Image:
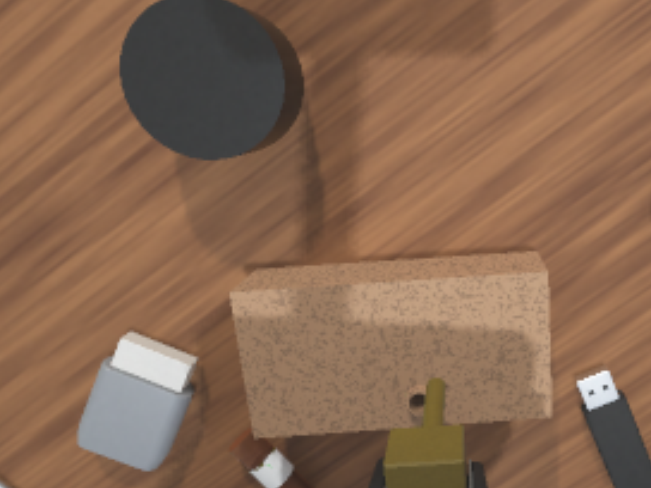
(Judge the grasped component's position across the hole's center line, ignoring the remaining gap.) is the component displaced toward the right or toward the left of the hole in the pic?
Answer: toward the right

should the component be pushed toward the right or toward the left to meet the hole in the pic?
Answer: toward the left

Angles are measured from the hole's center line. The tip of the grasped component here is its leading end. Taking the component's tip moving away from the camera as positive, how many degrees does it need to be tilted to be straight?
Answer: 2°

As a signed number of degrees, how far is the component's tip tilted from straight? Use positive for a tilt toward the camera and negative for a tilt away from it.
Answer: +2°

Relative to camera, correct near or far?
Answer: Far

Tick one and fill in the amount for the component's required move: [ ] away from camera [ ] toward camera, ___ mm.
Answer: Away from camera, 11.2 mm

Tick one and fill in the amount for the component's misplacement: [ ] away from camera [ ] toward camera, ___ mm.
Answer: Toward camera, 11.2 mm
